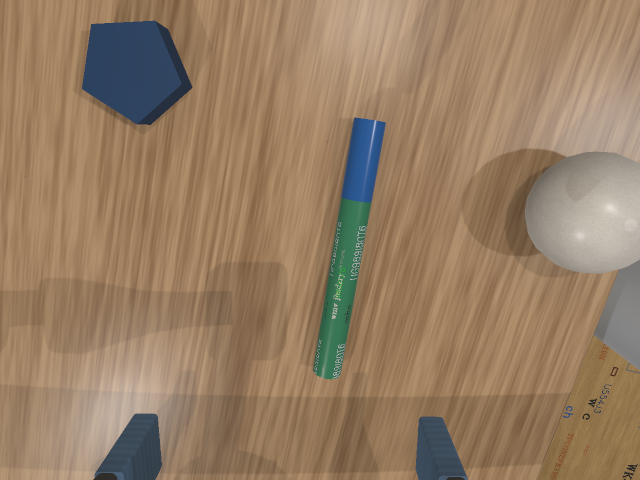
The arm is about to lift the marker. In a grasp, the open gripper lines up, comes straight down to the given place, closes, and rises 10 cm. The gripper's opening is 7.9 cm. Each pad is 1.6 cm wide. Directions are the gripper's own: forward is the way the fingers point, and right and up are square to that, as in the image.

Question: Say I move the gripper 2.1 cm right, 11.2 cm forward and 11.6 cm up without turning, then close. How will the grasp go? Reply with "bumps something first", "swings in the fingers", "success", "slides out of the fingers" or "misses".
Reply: misses

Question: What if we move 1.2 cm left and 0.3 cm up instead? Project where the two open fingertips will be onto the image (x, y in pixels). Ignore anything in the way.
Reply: (121, 432) and (379, 435)

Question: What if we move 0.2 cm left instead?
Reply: (153, 440) and (409, 443)

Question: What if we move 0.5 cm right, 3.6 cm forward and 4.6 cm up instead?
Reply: (198, 265) and (417, 267)
